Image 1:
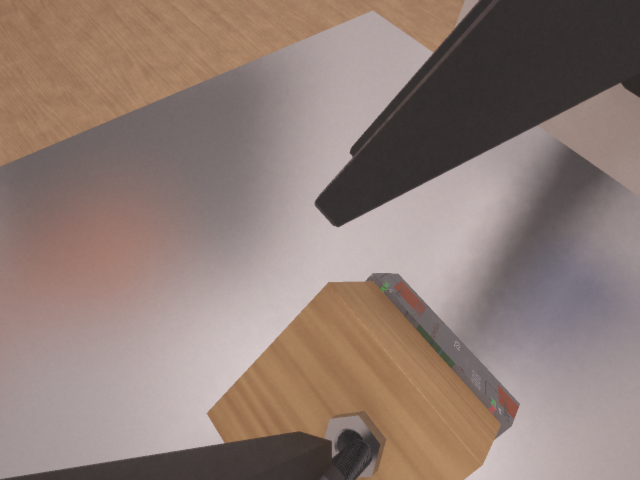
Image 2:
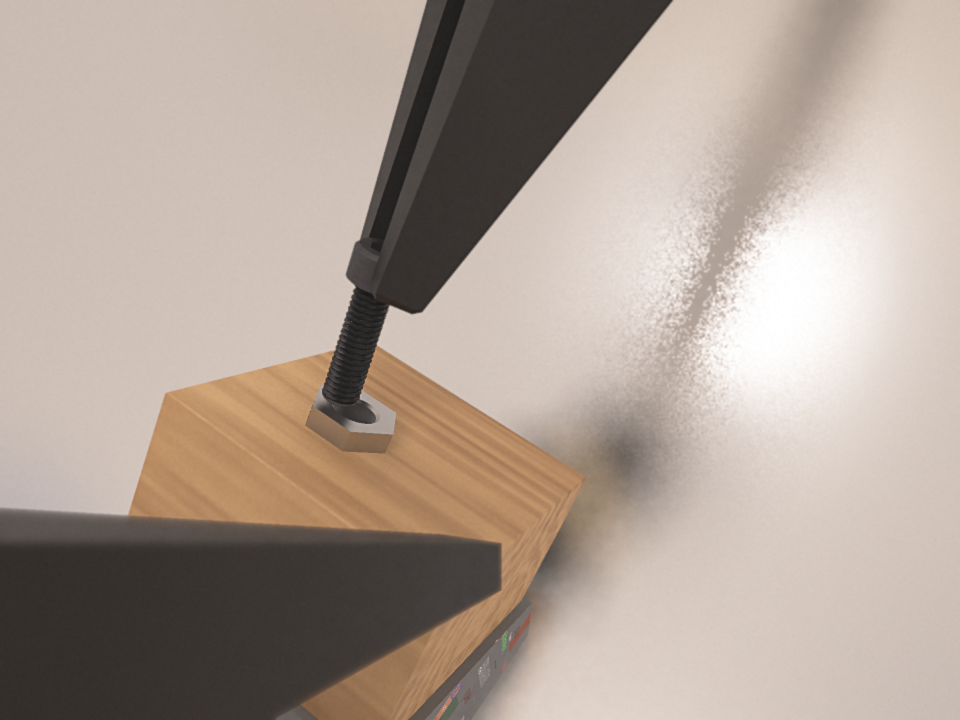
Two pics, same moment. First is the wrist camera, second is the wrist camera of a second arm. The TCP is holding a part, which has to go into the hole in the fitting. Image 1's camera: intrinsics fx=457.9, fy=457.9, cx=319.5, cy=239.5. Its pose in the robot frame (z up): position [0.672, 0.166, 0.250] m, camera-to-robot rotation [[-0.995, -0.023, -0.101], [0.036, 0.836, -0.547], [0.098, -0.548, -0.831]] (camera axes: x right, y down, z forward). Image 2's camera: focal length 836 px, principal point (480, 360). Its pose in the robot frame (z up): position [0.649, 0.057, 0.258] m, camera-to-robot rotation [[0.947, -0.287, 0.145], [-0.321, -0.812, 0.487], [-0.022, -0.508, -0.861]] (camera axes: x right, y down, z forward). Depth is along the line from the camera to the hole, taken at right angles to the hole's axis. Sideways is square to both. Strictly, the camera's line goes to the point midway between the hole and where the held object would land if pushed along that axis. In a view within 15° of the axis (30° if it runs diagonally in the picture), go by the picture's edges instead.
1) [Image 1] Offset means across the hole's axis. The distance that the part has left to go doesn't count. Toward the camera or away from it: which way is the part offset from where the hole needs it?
Toward
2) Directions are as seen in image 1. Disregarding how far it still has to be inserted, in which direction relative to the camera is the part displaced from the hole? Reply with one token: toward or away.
toward
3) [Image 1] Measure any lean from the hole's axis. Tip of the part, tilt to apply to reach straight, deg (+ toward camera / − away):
4°
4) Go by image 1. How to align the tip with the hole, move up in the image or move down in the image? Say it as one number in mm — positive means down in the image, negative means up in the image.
-3.1
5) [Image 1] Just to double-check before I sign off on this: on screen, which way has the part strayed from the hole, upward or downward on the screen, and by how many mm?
Downward, 3.1 mm
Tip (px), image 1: (360, 452)
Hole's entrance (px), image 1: (350, 446)
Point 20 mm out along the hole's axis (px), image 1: (318, 471)
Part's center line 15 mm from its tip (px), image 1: (341, 470)
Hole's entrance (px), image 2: (356, 409)
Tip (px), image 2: (339, 397)
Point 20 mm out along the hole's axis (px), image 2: (389, 327)
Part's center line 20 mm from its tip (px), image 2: (366, 313)
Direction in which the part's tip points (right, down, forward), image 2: [-0.33, 0.85, 0.40]
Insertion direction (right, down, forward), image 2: [-0.39, 0.86, 0.34]
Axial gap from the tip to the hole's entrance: 1.7 mm
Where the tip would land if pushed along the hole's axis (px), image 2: (337, 404)
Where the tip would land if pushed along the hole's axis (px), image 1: (362, 451)
